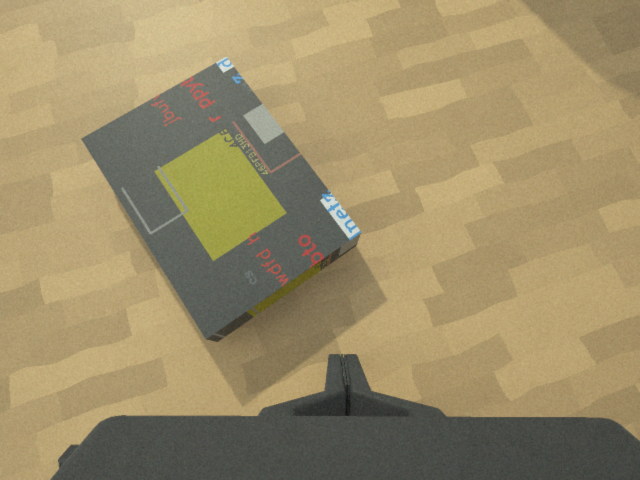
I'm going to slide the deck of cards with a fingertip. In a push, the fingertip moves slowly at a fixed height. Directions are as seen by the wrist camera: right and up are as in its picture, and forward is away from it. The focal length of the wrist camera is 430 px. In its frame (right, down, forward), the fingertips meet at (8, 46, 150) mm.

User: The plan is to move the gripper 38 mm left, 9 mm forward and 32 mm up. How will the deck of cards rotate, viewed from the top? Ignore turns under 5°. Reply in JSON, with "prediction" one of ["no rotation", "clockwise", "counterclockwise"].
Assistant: {"prediction": "clockwise"}

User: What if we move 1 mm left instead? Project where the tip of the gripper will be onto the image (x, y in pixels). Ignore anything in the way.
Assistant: (339, 370)
